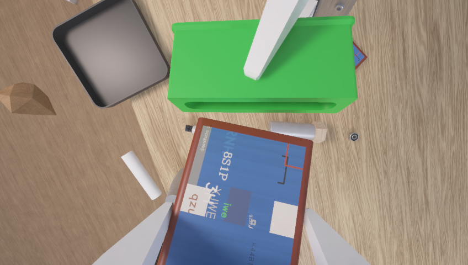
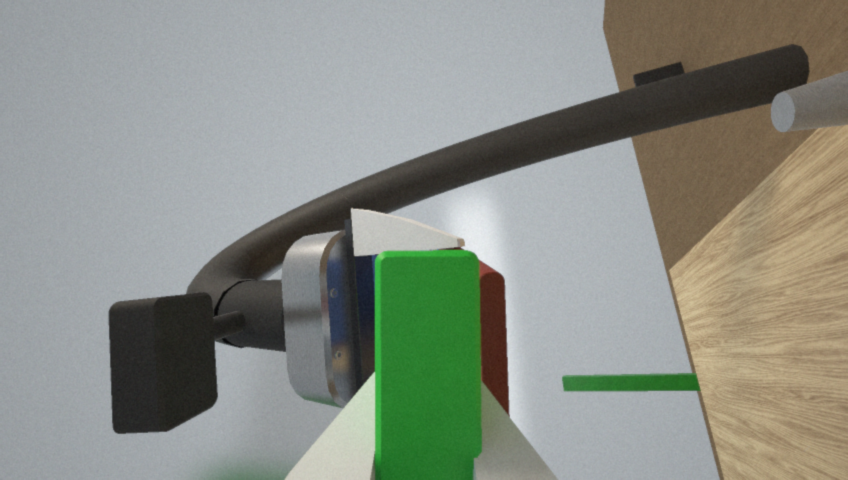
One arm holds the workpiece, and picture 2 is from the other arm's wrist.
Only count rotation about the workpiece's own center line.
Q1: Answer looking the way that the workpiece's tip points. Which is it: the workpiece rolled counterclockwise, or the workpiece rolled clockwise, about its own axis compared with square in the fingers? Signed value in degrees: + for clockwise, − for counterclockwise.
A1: 0
